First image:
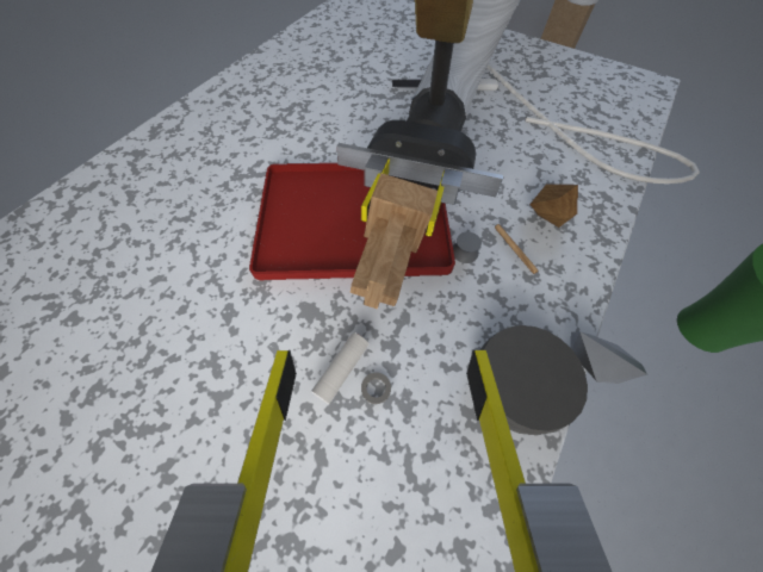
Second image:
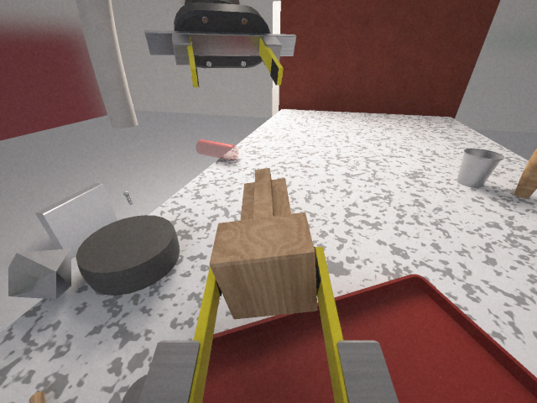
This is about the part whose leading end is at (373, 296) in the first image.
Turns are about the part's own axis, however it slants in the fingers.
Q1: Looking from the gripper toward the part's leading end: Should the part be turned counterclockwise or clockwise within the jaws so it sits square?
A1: Clockwise
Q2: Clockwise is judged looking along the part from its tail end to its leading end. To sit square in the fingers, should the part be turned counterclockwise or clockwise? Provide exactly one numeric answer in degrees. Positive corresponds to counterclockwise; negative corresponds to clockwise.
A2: -8
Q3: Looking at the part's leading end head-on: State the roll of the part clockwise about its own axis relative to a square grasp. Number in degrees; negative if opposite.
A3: 8
